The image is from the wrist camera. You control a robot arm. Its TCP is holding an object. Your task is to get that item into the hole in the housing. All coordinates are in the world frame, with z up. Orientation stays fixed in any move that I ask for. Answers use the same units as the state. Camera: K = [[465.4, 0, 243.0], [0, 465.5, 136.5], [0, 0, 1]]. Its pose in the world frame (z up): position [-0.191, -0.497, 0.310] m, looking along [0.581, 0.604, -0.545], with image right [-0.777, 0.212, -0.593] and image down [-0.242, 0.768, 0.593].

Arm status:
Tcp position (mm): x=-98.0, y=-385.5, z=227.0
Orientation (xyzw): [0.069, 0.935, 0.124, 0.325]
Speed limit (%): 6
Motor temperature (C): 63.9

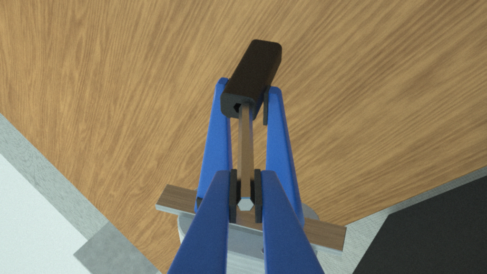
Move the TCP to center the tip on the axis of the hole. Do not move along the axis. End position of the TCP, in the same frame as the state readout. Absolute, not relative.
x=-94.6, y=-384.4, z=228.2
